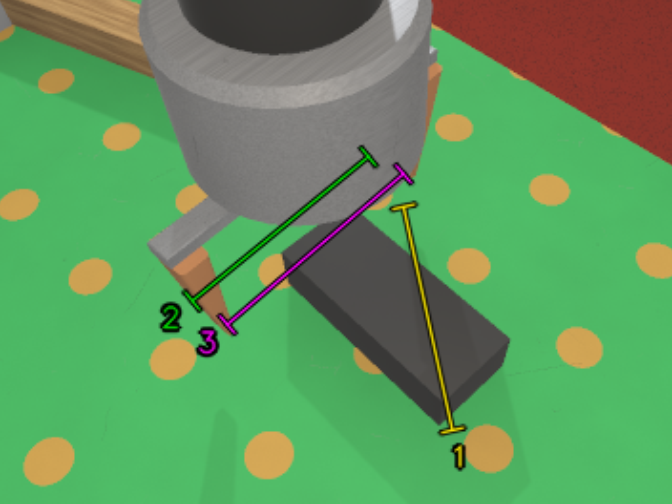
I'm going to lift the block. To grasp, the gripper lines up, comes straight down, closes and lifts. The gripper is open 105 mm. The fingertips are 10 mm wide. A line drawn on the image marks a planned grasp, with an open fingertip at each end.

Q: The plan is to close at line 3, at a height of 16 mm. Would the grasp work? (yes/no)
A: yes
